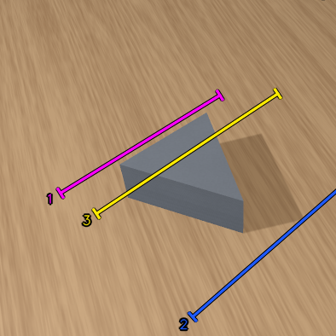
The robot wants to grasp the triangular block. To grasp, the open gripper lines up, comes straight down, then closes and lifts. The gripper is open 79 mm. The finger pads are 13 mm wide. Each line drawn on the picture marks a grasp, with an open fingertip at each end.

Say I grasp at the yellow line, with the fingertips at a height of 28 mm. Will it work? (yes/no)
no
